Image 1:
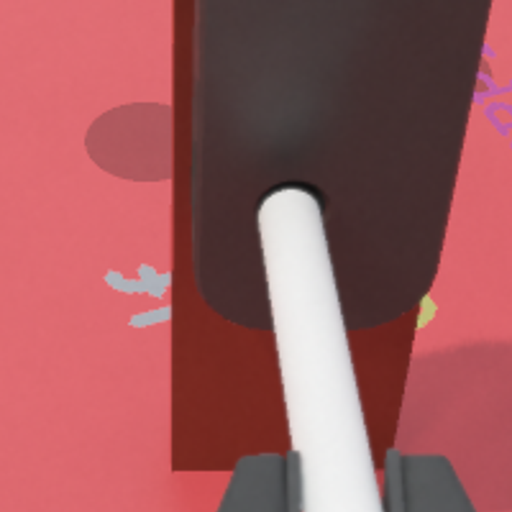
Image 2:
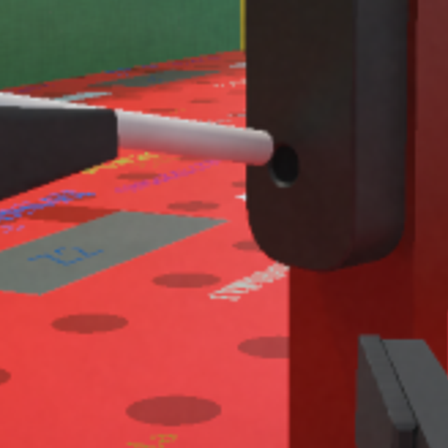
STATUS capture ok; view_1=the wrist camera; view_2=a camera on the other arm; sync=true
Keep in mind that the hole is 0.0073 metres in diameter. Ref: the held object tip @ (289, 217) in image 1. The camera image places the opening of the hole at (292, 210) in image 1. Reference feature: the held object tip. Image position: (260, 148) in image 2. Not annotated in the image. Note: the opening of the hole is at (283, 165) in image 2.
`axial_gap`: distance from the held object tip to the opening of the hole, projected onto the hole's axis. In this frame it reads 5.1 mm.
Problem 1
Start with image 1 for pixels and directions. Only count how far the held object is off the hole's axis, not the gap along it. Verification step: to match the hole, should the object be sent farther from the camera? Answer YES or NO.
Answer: YES
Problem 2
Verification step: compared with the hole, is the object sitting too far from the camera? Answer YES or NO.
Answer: NO
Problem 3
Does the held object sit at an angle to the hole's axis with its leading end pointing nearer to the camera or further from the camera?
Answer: further
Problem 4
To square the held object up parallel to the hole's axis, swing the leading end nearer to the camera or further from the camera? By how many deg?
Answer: nearer, 11°
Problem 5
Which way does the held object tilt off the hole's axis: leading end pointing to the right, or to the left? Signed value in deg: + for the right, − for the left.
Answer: -3
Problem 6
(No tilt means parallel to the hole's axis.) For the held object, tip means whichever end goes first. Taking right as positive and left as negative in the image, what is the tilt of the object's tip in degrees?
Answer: -3°
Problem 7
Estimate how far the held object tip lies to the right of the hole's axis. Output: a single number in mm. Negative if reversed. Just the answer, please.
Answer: 0
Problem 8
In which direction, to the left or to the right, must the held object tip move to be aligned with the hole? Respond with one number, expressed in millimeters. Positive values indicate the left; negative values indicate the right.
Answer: 0
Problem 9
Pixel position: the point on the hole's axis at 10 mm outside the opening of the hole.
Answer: (298, 274)
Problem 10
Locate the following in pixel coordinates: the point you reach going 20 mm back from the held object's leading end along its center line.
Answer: (308, 324)
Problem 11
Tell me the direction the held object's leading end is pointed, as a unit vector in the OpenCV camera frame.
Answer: [-0.06, -0.67, 0.74]
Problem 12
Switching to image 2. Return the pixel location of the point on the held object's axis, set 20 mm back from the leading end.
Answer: (182, 137)
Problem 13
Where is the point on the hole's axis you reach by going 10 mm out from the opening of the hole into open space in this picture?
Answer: (245, 171)
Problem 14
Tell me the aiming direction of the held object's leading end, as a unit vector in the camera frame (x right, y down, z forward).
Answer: [0.73, 0.07, 0.68]
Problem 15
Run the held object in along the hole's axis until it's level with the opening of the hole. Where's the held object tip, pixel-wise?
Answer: (279, 145)
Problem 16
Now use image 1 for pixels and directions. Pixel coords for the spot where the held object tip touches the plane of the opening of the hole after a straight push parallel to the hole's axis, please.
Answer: (286, 184)
